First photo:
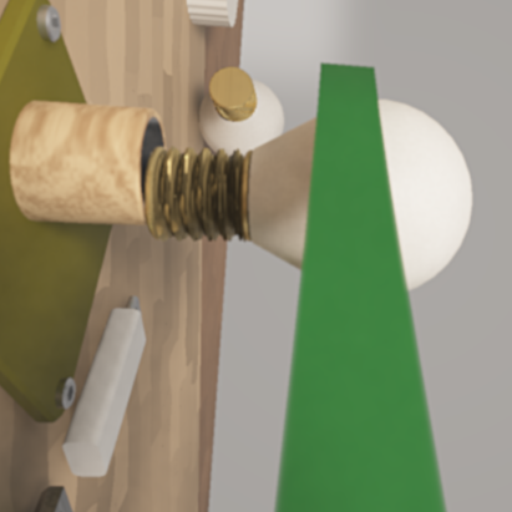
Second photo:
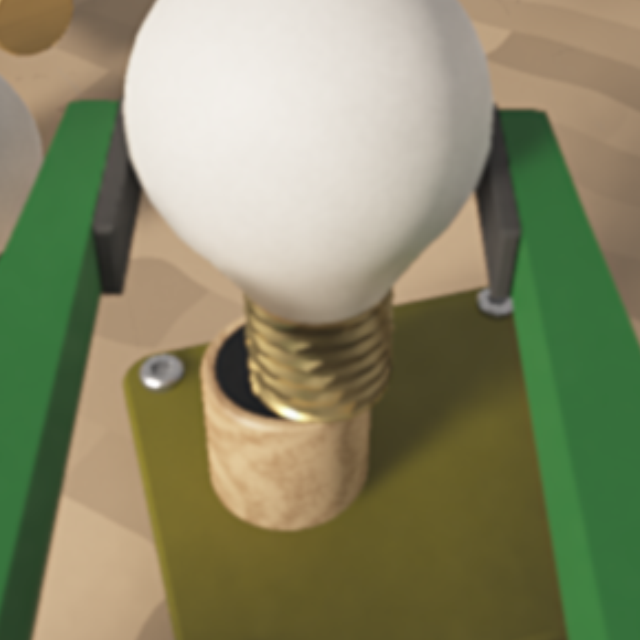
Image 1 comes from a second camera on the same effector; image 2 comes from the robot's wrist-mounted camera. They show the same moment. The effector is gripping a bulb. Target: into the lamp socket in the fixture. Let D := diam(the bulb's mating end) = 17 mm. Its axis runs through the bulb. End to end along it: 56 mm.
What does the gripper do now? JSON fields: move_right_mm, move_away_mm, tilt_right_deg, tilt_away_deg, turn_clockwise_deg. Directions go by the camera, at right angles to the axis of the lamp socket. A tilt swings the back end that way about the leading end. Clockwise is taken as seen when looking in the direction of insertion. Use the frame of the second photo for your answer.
{"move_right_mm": -4.1, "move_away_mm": 2.0, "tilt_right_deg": 2, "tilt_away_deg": 0, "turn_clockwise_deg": 0}
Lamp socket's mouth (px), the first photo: (153, 167)
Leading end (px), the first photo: (156, 193)
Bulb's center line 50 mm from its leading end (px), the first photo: (438, 200)
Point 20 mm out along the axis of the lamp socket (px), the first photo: (270, 173)
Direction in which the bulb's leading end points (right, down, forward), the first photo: [-1.00, -0.02, -0.09]
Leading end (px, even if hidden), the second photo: (322, 373)
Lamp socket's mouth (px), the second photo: (287, 363)
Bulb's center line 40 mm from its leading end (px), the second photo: (310, 92)
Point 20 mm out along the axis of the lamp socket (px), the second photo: (284, 238)
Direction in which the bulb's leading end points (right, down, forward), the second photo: [-0.02, 0.76, 0.65]
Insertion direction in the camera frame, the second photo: [-0.05, 0.76, 0.65]
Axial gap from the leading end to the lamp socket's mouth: 0.0004 m
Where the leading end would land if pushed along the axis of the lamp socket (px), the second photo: (322, 375)
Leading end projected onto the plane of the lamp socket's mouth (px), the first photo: (154, 193)
